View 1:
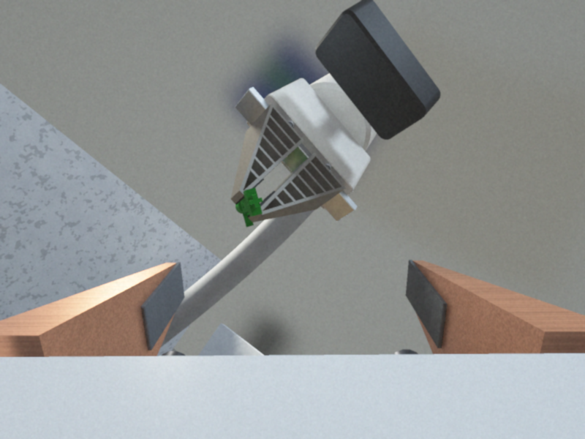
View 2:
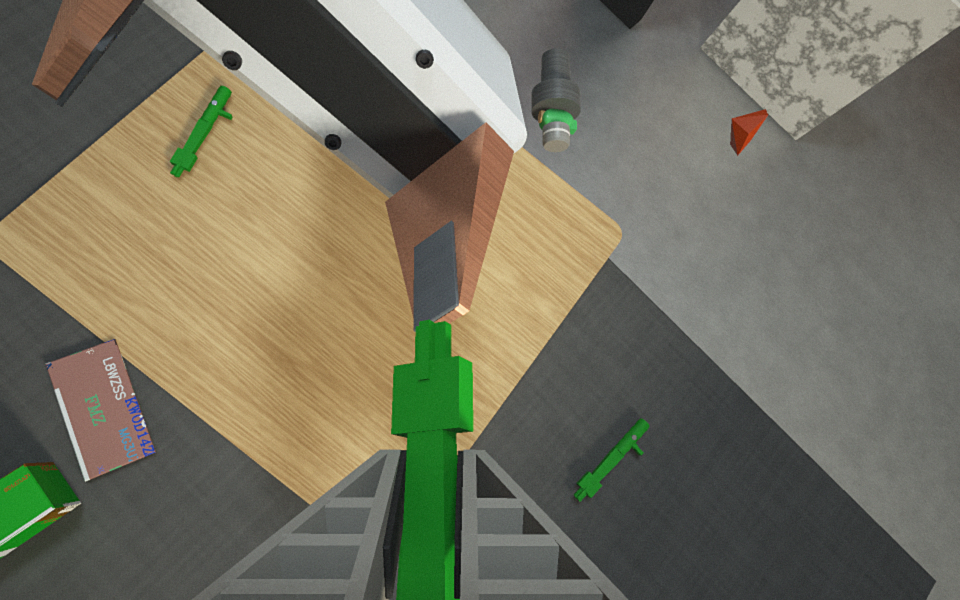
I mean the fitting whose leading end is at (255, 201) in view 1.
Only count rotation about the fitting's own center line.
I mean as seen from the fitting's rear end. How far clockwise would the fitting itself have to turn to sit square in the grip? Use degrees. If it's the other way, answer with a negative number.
27.7

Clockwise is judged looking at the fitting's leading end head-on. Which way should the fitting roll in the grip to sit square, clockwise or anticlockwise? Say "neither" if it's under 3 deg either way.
anticlockwise

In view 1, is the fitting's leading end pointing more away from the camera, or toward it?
toward
